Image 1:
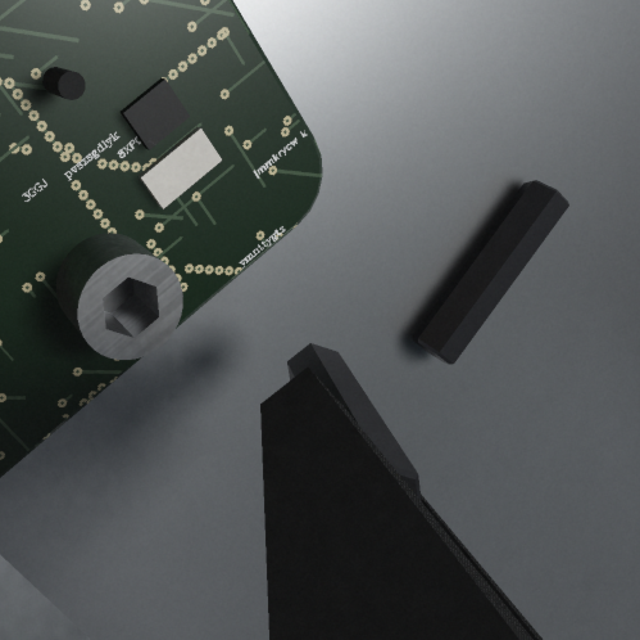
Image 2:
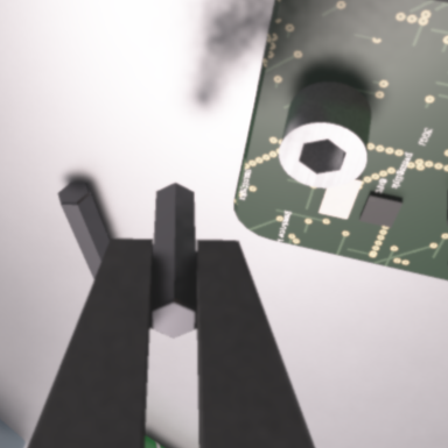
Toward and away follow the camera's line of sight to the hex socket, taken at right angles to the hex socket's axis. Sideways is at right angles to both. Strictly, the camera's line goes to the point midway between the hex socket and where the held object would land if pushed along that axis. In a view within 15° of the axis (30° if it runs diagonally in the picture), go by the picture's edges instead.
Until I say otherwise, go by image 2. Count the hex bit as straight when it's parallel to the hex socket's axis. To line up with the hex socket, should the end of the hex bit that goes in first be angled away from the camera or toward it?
toward

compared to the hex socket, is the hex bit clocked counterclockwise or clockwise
counterclockwise

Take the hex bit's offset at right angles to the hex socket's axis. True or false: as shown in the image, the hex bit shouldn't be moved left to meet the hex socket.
True

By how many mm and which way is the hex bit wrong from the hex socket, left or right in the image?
21.6 mm left

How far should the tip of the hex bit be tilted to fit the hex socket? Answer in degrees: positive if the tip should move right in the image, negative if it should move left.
+11°

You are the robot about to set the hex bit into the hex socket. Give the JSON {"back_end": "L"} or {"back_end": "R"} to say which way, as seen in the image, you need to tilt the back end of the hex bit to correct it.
{"back_end": "L"}

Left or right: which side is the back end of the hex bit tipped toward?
Right

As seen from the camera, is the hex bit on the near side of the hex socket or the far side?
far

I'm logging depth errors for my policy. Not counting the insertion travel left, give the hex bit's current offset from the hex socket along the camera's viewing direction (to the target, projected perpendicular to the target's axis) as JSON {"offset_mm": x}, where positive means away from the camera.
{"offset_mm": 14.0}

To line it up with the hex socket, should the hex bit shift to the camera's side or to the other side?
the camera's side
